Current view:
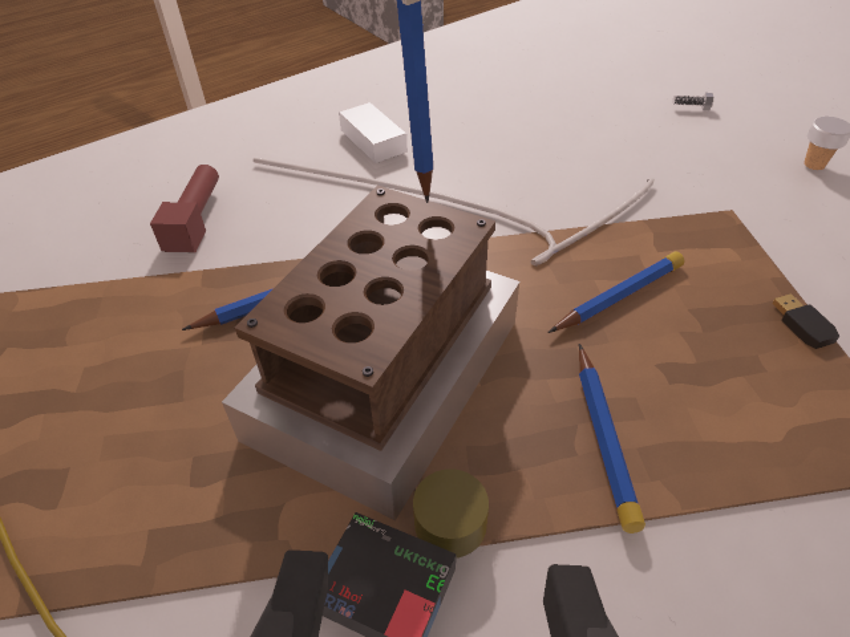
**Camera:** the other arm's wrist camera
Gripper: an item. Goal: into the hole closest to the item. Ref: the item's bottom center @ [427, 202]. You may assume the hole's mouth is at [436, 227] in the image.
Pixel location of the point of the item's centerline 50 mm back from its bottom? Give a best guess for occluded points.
[419, 112]

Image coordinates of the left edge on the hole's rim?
[420, 227]

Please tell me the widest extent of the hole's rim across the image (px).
32 px

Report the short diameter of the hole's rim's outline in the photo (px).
20 px

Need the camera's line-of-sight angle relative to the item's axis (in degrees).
51 deg

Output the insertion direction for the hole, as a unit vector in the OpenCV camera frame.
[0.02, 0.69, 0.72]

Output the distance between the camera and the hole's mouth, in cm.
32.5 cm

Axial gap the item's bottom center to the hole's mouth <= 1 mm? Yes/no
no

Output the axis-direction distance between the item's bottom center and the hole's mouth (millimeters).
10.5 mm

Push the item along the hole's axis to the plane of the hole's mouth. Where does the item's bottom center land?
[427, 219]

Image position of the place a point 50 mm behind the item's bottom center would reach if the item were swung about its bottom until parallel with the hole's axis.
[424, 109]

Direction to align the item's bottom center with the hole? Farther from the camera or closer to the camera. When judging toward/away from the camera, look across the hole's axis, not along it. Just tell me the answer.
closer

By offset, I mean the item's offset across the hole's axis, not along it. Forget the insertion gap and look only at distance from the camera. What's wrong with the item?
Too far from the camera.

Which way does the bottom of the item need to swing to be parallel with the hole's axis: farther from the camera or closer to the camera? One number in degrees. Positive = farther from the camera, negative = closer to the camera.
-3

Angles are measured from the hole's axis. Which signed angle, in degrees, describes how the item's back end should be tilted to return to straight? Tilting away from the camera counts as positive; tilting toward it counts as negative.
+3°
